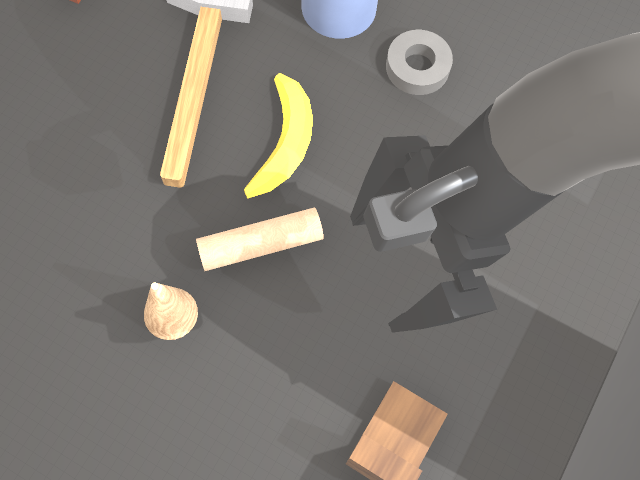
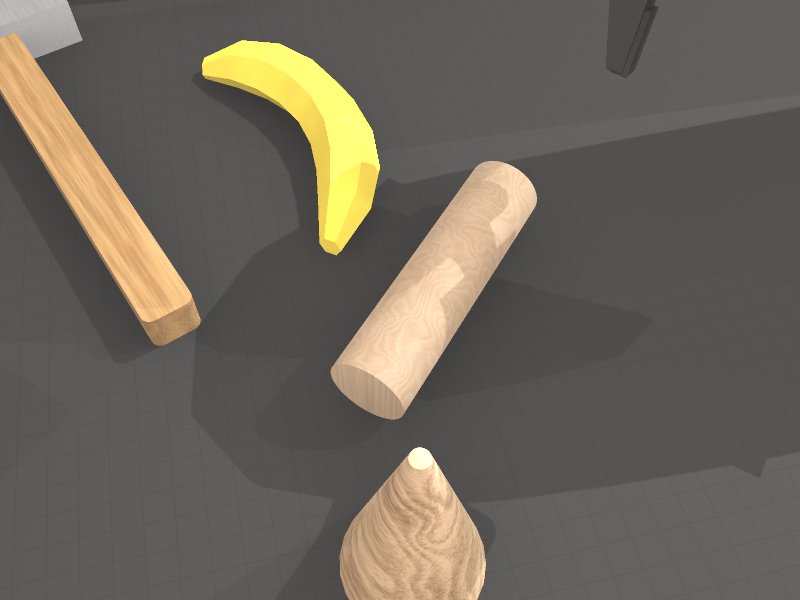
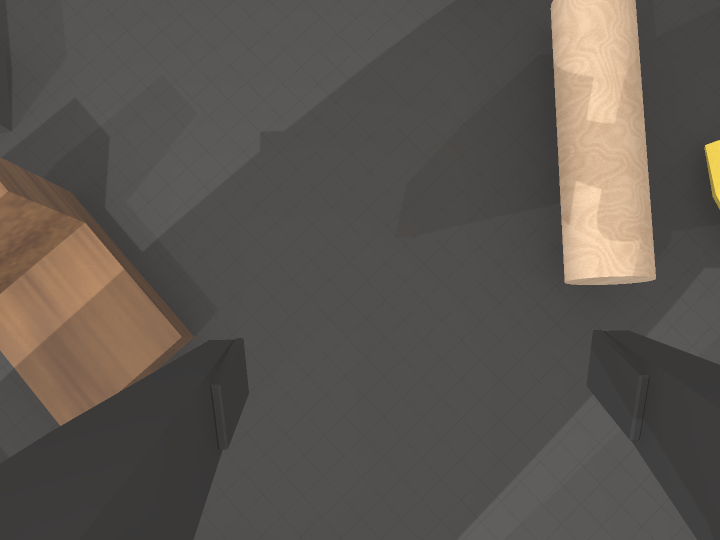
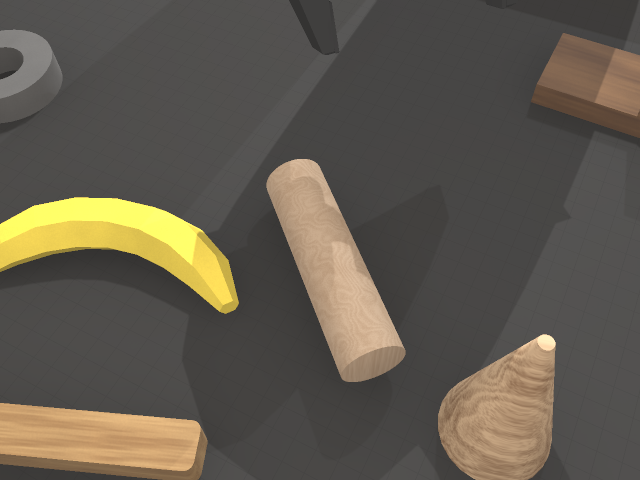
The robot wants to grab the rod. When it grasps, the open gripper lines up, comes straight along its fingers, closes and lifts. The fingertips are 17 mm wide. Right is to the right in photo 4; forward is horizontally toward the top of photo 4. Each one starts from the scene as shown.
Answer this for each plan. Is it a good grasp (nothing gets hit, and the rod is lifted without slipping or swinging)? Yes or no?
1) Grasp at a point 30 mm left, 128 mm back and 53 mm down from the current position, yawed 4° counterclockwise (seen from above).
Yes
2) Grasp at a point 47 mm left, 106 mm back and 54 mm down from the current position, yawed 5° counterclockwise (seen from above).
Yes
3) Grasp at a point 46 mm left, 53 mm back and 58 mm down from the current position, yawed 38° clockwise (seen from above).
No
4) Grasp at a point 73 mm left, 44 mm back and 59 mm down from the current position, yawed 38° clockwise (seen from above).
No
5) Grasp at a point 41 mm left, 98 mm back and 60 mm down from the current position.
Yes
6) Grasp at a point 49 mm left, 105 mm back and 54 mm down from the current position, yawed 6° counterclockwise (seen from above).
Yes
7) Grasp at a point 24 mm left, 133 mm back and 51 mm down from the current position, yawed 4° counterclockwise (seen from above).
Yes
